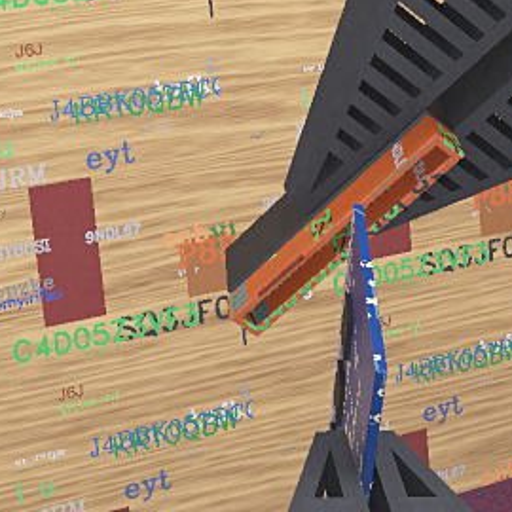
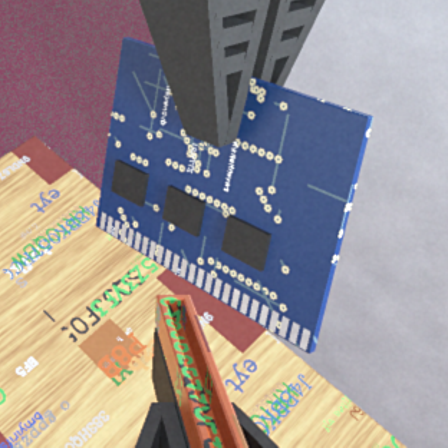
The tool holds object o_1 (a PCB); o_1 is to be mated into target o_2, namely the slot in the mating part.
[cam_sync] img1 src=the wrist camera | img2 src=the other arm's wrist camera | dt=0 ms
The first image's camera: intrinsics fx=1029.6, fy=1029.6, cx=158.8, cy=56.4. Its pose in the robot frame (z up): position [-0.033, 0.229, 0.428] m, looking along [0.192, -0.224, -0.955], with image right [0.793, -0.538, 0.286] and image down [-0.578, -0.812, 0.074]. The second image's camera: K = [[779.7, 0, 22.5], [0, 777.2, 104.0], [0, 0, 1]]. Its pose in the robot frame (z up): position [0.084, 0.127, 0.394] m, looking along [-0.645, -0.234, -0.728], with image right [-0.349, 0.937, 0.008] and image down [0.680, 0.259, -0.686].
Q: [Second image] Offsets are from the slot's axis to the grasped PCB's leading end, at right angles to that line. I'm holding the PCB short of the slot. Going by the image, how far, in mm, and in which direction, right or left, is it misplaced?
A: 3 mm, left

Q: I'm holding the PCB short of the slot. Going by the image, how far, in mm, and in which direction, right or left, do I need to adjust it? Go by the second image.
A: 3 mm, right

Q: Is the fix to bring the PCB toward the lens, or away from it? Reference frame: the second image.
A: Toward the lens, 4 mm.

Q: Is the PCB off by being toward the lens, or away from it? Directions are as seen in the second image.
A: Away from the lens, 4 mm.

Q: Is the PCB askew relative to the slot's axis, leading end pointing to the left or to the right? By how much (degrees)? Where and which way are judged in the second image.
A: left, 6 deg

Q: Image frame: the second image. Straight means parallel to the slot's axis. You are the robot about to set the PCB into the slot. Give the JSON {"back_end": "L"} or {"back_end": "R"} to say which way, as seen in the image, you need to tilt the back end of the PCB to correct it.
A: {"back_end": "L"}

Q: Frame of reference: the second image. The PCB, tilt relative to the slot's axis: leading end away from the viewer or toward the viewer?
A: toward

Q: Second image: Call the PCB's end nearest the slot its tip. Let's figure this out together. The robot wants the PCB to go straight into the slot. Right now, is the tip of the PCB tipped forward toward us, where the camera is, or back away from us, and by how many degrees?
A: Forward toward us, 2 degrees.

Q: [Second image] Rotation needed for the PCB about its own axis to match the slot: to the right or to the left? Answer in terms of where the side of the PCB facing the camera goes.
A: left

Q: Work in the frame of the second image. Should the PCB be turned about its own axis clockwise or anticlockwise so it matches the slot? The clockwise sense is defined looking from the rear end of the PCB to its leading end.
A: clockwise
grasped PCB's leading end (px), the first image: [344, 324]
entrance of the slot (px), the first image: [341, 242]
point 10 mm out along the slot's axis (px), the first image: [349, 276]
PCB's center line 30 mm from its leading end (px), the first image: [356, 451]
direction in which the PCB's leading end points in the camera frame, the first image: [0.10, -0.41, 0.91]
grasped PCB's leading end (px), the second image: [191, 281]
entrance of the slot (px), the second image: [200, 374]
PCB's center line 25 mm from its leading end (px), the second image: [214, 158]
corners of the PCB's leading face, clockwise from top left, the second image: [97, 227], [102, 226], [311, 350], [305, 353]
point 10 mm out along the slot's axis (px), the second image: [204, 328]
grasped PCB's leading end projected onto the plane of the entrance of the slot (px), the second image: [185, 358]
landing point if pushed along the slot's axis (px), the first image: [331, 262]

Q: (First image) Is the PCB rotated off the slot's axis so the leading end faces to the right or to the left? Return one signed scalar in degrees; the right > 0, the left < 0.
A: 4

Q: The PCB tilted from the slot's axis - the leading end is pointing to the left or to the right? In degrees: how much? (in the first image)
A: right, 4 deg
